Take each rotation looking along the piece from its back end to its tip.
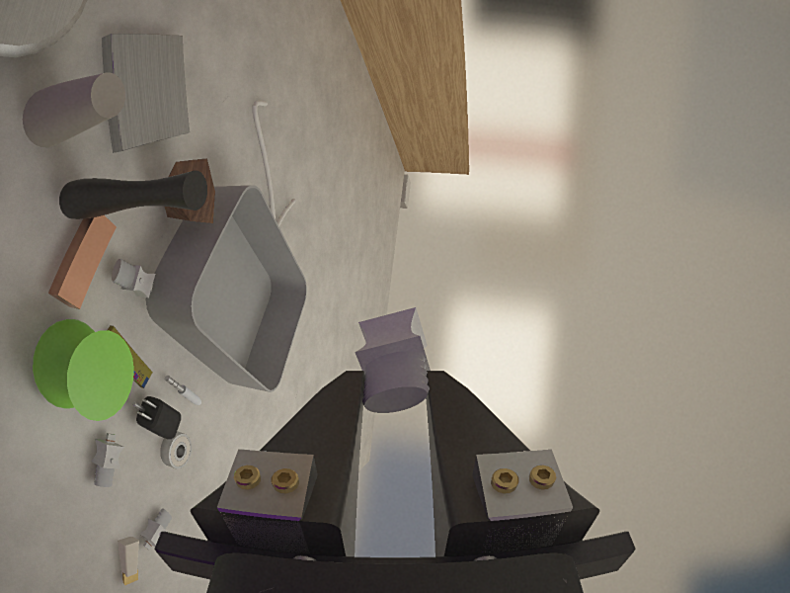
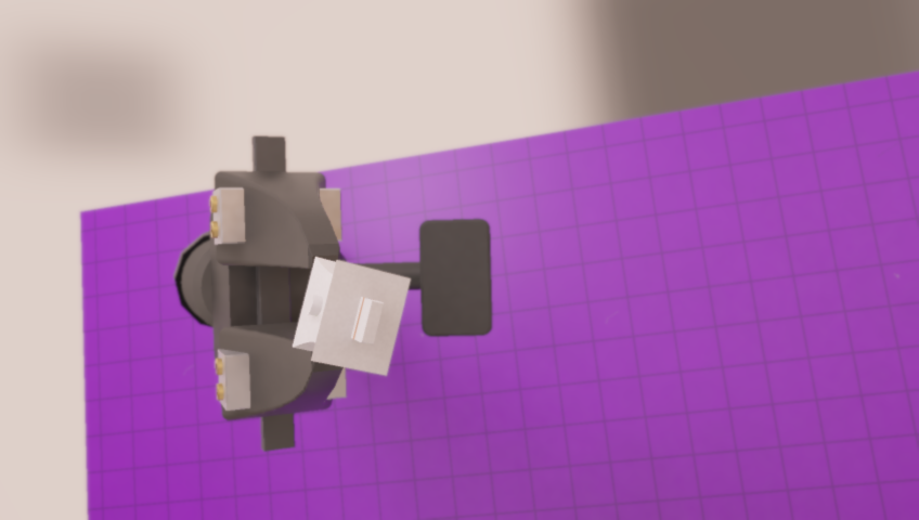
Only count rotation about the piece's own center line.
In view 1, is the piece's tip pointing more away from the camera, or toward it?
away
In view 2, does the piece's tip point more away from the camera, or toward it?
toward
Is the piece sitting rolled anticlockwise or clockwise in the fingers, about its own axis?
anticlockwise
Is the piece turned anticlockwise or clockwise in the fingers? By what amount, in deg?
anticlockwise, 16.0°
